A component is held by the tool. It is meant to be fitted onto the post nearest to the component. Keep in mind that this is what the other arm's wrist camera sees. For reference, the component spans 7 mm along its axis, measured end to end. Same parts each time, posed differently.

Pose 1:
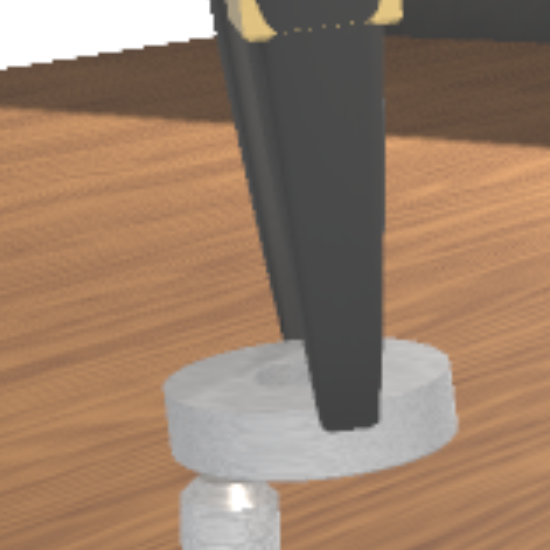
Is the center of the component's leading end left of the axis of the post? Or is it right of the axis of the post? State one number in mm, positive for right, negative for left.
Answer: 9.2

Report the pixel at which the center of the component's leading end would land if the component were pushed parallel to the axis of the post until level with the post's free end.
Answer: (313, 475)

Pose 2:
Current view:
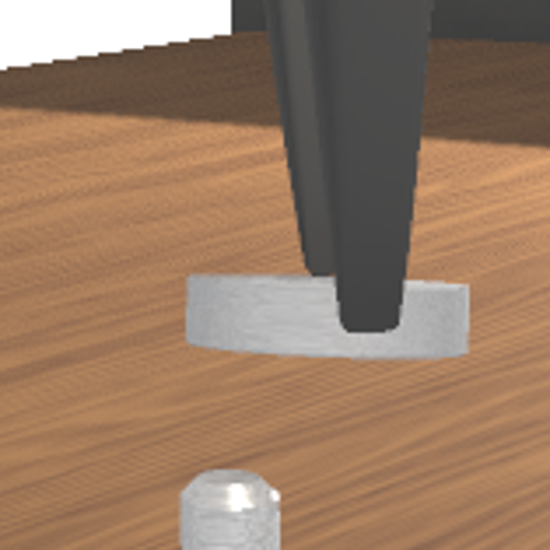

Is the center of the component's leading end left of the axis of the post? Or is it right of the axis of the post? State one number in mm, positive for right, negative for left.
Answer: 10.8

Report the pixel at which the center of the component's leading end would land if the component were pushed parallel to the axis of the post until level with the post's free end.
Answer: (327, 459)

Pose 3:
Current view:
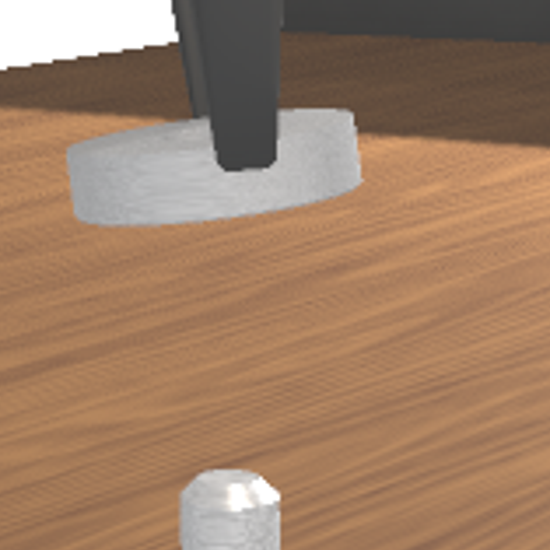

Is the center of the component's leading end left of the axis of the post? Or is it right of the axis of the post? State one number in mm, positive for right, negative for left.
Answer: -0.5

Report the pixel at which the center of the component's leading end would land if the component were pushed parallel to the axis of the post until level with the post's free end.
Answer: (224, 481)
